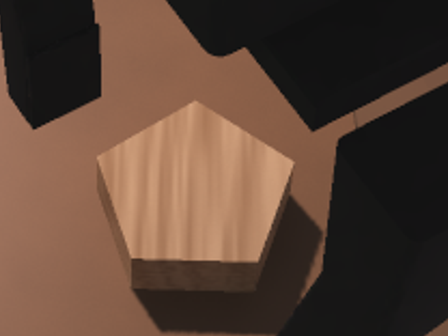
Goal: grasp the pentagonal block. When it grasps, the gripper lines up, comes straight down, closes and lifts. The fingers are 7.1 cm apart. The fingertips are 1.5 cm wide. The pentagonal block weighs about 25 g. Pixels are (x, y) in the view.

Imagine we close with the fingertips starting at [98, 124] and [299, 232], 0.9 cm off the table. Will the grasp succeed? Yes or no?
Yes
